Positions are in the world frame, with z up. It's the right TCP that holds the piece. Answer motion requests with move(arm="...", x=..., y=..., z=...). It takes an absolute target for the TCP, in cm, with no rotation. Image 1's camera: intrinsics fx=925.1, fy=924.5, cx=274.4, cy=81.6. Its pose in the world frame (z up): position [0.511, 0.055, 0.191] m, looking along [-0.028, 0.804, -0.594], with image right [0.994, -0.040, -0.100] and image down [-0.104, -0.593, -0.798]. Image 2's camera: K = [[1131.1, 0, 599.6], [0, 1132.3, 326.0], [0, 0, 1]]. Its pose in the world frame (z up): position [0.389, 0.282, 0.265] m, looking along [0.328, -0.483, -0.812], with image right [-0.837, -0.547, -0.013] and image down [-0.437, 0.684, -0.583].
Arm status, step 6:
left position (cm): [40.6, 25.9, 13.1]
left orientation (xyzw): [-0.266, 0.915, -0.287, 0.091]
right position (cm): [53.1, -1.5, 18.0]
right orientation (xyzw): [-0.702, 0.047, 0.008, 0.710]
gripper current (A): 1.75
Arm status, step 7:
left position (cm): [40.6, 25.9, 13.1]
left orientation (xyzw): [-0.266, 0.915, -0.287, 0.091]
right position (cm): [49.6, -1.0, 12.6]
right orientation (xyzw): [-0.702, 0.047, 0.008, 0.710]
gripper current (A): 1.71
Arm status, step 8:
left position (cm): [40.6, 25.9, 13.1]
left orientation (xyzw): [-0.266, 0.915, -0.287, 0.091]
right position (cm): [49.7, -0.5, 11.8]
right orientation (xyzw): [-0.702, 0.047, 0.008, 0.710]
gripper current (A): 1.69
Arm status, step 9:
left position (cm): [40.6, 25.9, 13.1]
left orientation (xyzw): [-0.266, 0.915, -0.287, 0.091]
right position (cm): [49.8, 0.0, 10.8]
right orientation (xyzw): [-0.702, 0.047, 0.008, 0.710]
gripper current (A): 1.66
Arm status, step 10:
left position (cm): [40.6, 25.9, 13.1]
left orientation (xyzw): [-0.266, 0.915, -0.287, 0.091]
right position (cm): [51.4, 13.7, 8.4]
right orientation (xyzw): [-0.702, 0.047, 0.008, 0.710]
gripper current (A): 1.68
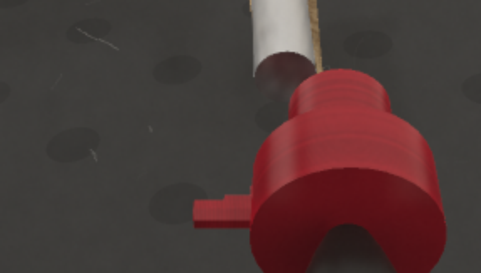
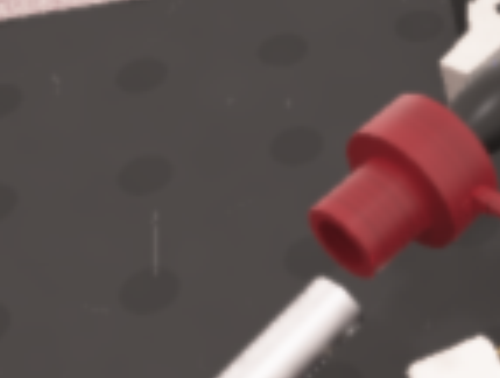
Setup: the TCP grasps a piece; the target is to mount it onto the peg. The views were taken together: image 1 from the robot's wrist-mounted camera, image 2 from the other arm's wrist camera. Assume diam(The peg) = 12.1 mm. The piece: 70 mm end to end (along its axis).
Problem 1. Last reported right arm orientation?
[-0.702, 0.047, 0.008, 0.710]
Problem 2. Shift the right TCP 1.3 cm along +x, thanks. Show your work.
Now at [51.4, 13.7, 8.4]
Move by [1.3, 0.0, 0.0]
x: 51.4 + 1.3 = 52.7
y: 13.7 + 0.0 = 13.7
z: 8.4 + 0.0 = 8.4
Answer: move(arm="right", x=52.7, y=13.7, z=8.4)
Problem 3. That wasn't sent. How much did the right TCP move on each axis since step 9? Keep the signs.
[1.6, 13.7, -2.4]
